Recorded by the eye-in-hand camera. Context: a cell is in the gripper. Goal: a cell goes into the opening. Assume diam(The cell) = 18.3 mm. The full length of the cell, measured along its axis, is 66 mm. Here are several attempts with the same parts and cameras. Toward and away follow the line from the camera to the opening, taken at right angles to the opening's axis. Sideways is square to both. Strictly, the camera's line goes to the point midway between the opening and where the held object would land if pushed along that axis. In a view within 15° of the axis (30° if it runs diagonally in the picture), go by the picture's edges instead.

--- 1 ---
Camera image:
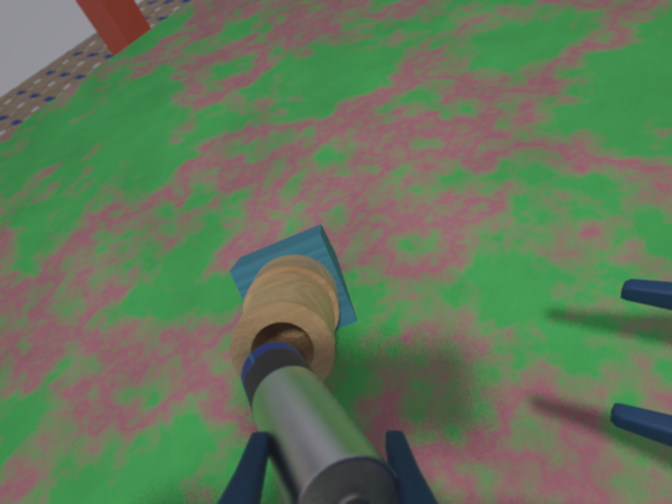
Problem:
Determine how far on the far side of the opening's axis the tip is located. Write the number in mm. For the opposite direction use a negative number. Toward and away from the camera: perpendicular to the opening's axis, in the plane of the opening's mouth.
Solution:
+1.1

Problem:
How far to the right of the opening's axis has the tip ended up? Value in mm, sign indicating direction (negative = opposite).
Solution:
-1.3

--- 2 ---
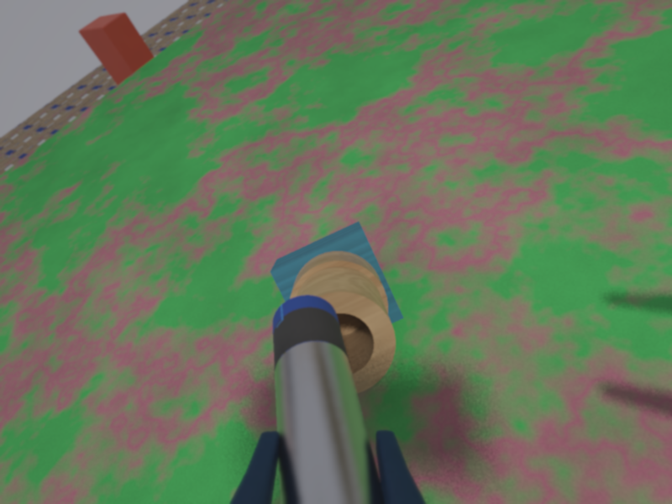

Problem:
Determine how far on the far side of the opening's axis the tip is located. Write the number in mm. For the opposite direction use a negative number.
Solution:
-8.5

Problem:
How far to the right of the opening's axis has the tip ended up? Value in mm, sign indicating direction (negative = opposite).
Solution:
-10.5

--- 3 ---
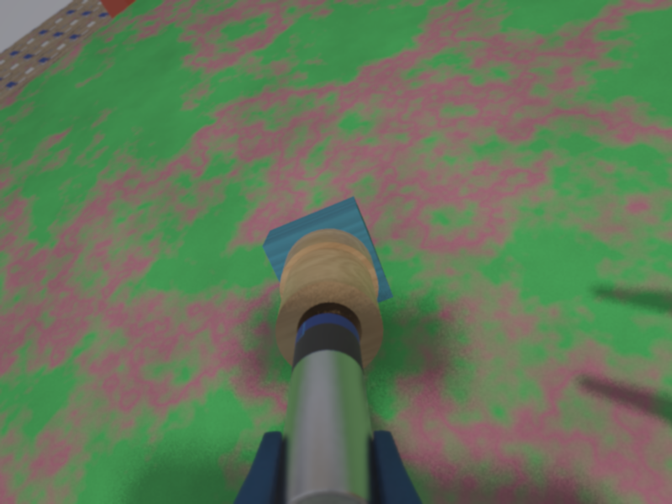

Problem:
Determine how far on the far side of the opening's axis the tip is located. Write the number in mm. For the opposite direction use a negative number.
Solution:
-0.3

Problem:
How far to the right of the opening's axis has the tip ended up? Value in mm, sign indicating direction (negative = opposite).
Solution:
-0.5

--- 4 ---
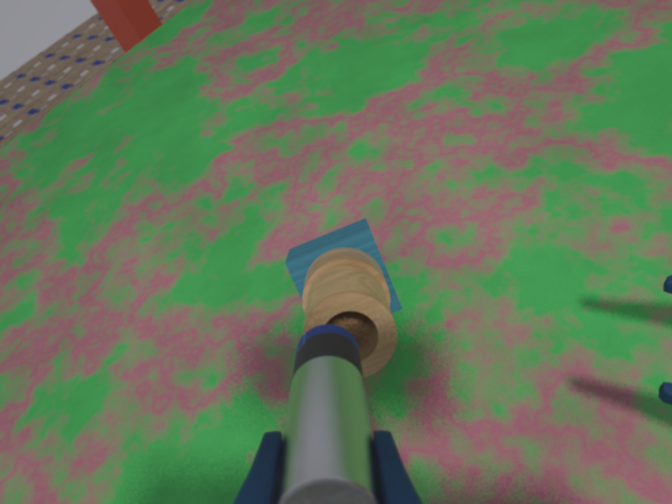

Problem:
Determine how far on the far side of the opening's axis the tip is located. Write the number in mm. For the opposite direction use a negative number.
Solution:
-7.5

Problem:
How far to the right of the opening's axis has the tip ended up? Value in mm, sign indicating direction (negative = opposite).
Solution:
-7.2

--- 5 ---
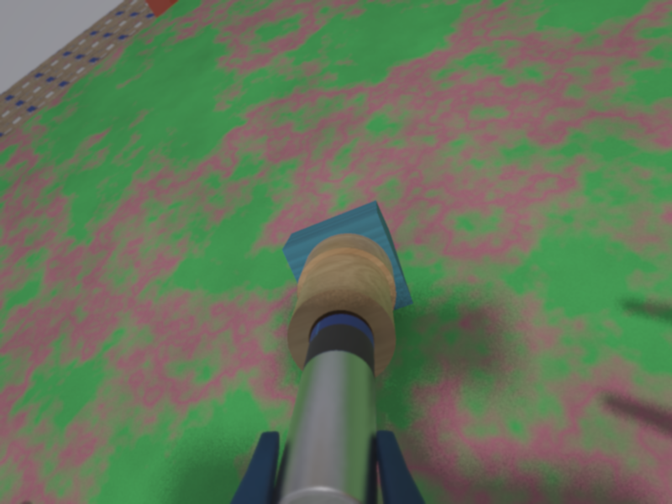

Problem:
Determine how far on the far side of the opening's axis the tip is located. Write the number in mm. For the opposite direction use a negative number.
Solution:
-1.8

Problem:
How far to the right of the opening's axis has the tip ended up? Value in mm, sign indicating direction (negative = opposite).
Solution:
+0.3

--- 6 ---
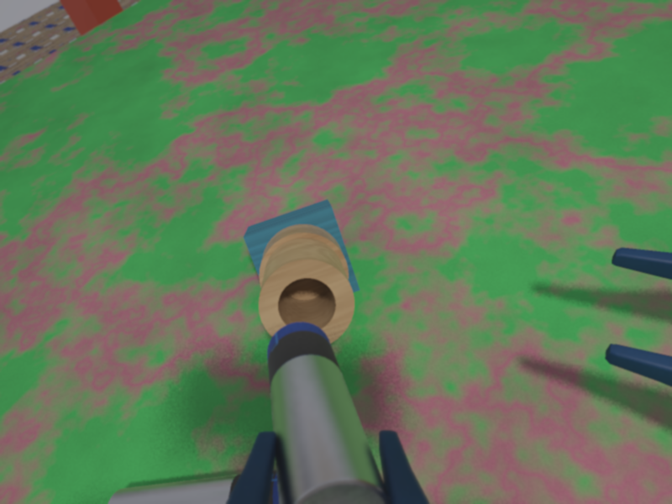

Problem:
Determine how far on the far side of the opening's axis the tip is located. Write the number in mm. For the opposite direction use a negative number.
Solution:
+3.9

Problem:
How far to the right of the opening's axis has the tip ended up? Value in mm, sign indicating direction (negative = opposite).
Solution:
-3.3

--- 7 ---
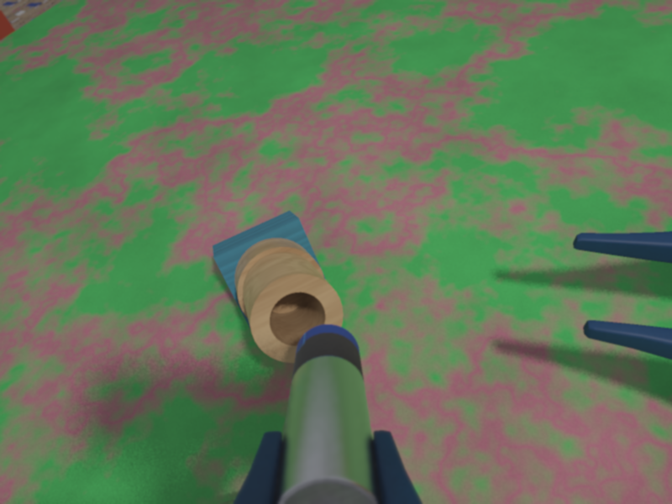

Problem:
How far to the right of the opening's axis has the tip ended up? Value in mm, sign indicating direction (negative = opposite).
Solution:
+3.0

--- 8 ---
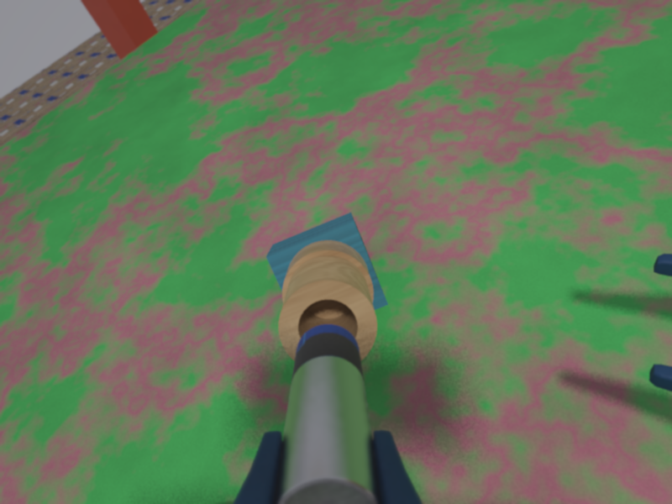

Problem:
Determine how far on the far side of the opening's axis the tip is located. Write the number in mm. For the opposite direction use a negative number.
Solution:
0.0

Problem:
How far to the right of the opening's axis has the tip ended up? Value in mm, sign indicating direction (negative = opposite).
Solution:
0.0
